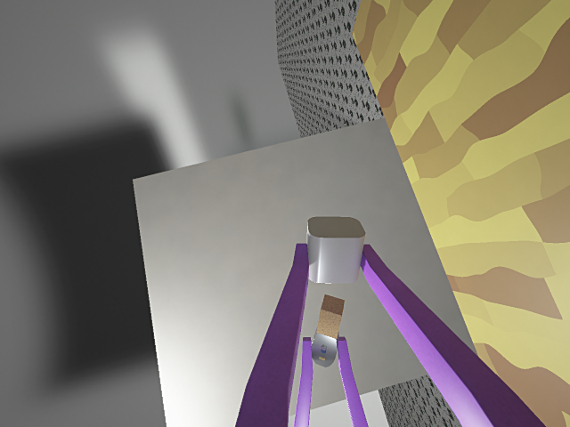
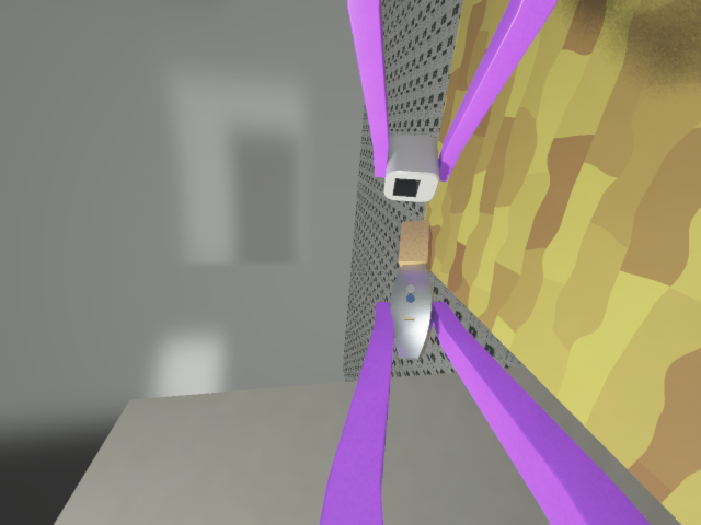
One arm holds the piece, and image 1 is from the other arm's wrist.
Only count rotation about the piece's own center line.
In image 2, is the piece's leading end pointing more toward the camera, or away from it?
Away
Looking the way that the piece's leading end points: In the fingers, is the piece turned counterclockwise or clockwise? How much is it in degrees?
Counterclockwise, 17°
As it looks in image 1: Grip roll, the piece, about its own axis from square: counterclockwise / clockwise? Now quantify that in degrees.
Clockwise, 17°
